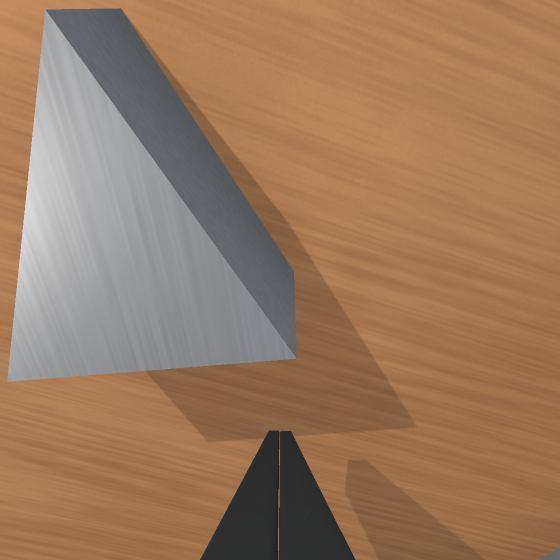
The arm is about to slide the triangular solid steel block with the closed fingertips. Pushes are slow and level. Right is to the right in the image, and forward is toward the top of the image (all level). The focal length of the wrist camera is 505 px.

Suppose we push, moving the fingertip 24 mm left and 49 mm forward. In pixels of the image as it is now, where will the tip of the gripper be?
[177, 299]

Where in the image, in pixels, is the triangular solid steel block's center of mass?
[147, 235]

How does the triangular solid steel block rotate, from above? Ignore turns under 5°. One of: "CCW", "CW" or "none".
none

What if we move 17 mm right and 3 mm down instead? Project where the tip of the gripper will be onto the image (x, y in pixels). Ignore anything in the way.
[340, 442]

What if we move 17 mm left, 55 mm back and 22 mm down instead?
[234, 508]

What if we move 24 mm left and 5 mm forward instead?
[193, 435]

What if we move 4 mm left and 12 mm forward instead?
[265, 415]

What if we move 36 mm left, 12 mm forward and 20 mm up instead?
[127, 474]

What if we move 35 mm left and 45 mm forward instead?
[134, 313]
